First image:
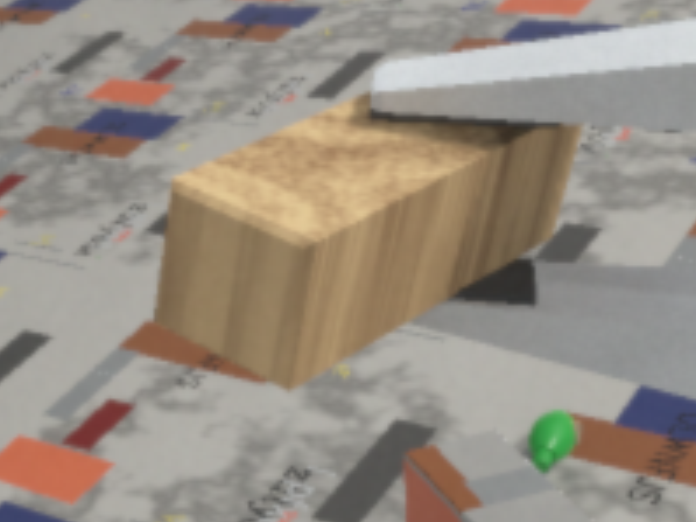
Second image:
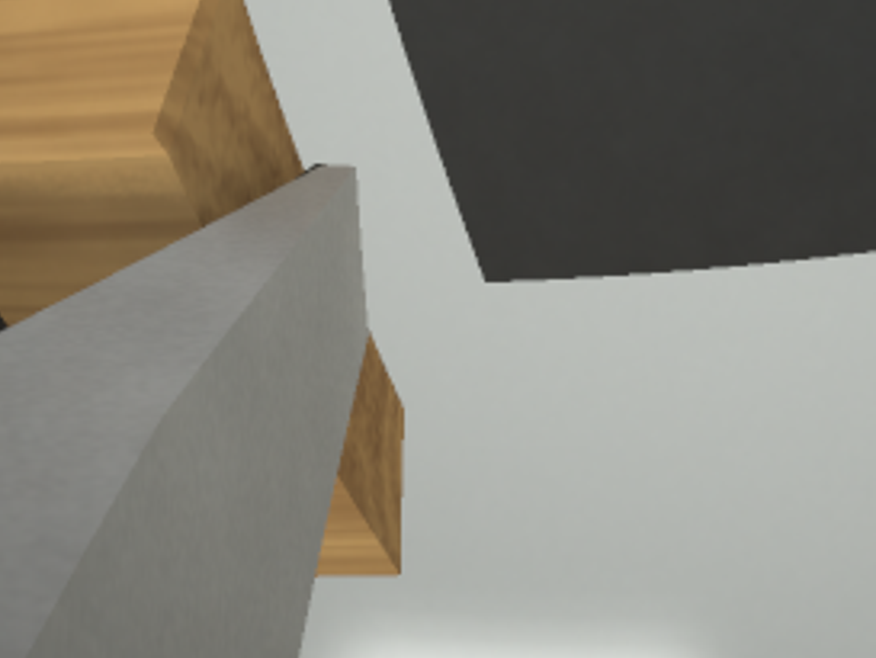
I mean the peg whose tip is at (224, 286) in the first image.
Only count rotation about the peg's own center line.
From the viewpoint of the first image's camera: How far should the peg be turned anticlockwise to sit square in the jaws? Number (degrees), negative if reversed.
8
